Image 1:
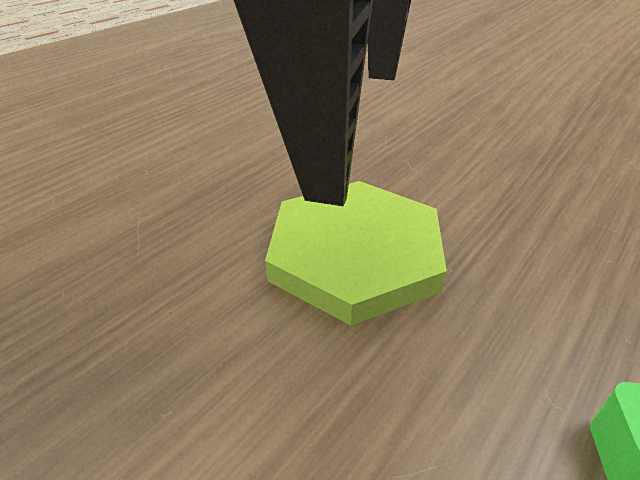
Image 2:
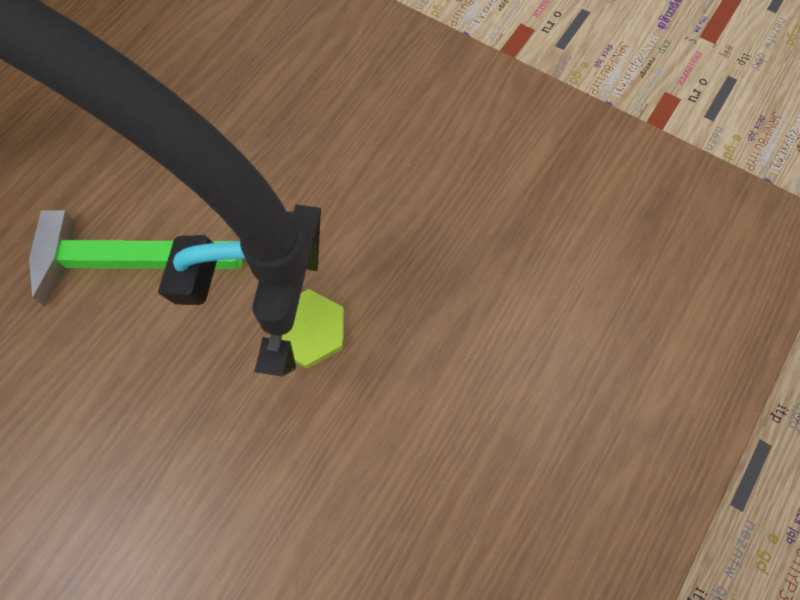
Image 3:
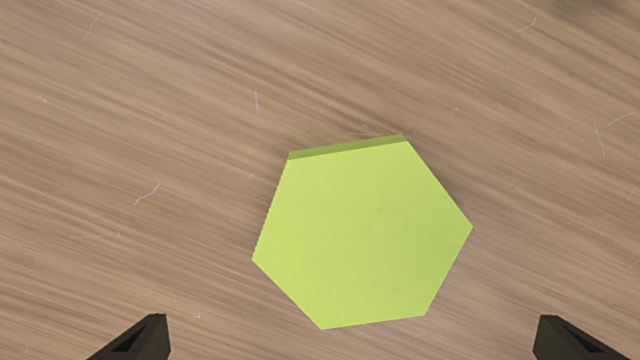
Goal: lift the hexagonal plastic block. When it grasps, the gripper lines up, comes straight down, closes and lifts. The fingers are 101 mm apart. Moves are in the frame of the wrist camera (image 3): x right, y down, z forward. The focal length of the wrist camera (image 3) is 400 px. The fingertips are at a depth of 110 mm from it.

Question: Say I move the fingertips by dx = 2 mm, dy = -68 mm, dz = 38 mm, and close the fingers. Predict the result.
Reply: The fingers miss it, and close on air.
